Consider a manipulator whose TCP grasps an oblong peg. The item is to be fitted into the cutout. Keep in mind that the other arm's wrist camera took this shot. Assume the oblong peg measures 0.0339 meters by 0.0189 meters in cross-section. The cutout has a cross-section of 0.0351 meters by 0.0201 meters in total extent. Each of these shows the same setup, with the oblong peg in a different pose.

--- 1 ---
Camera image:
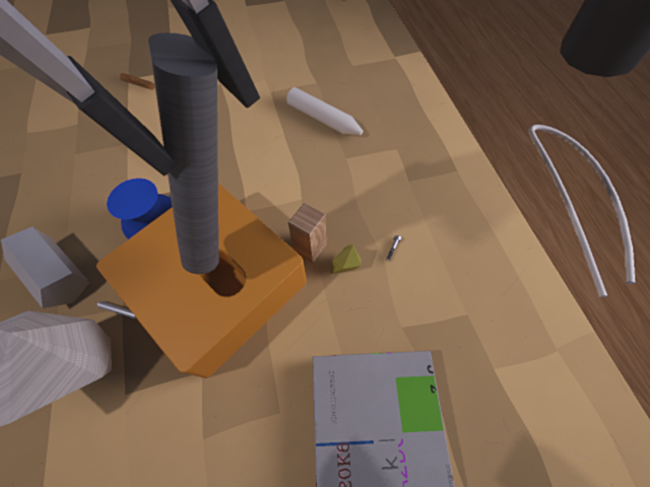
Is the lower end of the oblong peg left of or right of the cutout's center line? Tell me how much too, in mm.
5.2 mm left
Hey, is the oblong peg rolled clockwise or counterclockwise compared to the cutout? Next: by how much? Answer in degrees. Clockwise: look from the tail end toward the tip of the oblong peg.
25° clockwise
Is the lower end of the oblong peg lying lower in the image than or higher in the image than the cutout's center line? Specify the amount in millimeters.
3.3 mm higher
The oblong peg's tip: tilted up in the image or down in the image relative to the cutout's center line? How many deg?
16° down
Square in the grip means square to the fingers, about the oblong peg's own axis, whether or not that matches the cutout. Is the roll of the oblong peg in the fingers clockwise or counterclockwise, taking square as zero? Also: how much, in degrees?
17° clockwise
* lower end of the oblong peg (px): (197, 249)
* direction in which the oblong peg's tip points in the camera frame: [-0.22, 0.66, 0.72]

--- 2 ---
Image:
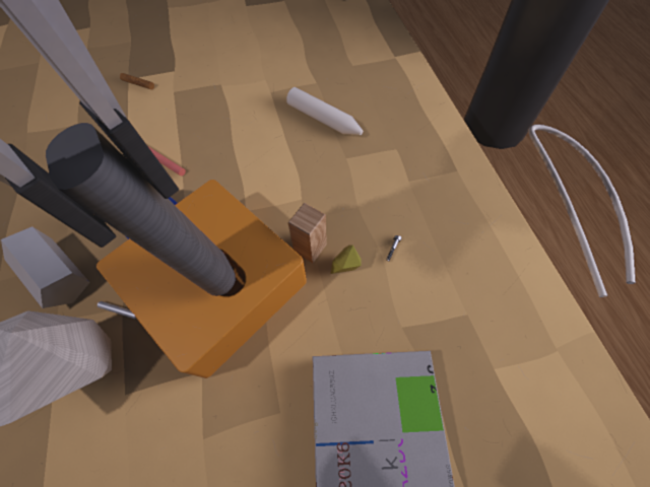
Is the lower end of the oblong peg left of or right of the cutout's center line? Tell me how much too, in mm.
2.0 mm left
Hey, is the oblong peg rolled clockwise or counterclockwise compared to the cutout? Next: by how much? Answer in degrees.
13° clockwise
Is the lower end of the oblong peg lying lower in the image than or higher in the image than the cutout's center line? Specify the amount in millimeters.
0.7 mm lower
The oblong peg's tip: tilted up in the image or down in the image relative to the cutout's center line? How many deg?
2° down
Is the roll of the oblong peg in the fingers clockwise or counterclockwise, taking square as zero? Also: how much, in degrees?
13° clockwise
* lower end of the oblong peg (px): (215, 271)
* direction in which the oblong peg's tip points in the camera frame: [0.20, 0.47, 0.86]

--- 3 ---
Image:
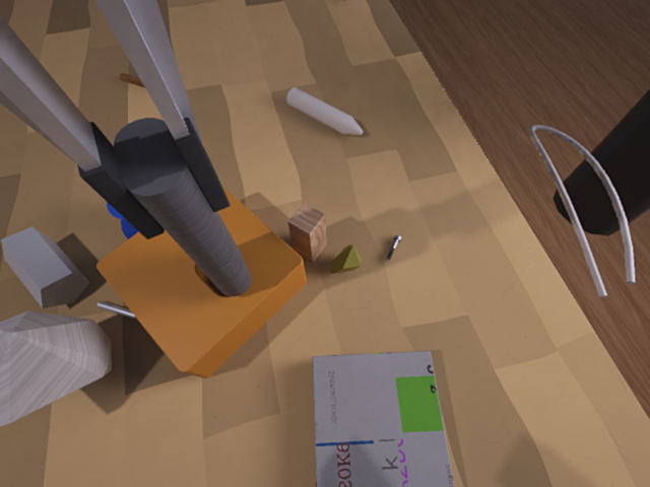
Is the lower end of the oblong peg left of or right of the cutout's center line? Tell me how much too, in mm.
7.8 mm right
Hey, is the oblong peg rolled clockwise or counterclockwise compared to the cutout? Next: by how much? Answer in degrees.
20° clockwise
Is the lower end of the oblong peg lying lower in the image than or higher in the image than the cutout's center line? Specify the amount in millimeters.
1.0 mm lower
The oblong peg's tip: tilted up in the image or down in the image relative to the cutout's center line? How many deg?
0°
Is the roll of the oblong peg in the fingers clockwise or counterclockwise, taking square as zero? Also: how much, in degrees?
0°
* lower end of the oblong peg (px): (230, 270)
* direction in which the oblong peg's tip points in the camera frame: [0.01, 0.45, 0.89]

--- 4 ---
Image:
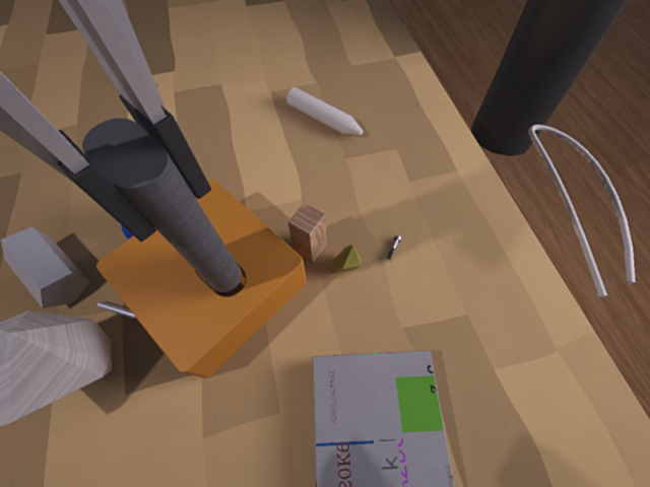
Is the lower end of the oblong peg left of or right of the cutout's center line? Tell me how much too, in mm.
0.0 mm
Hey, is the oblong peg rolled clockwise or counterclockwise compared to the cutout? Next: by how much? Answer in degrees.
0°
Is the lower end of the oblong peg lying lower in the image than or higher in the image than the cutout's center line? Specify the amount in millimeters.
0.0 mm
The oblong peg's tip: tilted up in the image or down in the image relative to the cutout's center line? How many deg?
0°
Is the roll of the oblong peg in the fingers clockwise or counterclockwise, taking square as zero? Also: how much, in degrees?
0°
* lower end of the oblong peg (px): (217, 268)
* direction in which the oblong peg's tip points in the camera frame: [0.01, 0.45, 0.89]

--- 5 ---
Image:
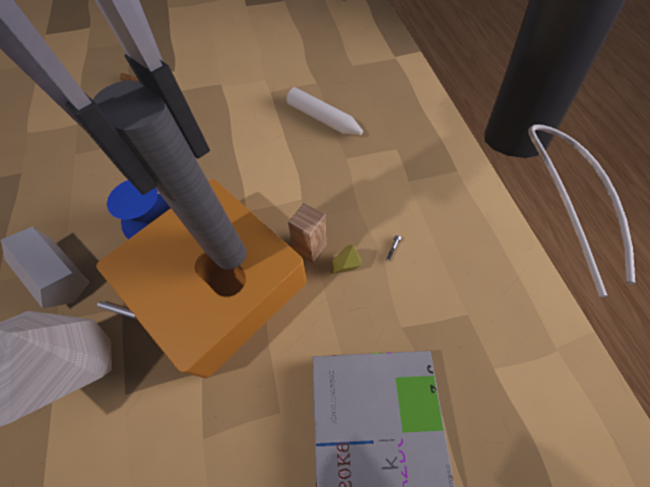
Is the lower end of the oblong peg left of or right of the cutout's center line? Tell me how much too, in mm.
1.8 mm right
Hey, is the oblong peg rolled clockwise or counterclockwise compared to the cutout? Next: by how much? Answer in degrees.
0°
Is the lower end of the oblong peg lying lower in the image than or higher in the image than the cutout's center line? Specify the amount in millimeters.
13.3 mm higher
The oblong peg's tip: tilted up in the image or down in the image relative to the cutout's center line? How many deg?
6° down
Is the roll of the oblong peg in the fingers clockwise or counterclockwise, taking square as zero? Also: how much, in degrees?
1° counterclockwise
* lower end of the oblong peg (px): (223, 248)
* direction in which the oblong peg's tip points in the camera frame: [0.09, 0.53, 0.84]

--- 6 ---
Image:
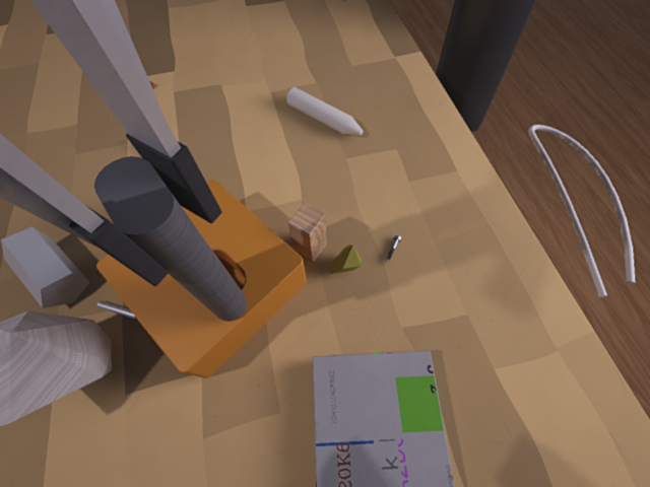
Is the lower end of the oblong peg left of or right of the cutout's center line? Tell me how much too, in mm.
4.4 mm right
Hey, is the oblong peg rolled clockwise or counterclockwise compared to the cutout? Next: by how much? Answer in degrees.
8° clockwise
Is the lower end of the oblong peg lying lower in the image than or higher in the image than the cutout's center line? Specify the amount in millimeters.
14.8 mm lower
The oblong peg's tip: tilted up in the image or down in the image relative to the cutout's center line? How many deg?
1° down
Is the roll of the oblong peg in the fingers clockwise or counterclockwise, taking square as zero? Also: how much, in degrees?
20° clockwise
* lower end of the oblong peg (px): (223, 295)
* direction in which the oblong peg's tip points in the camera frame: [0.02, 0.47, 0.88]
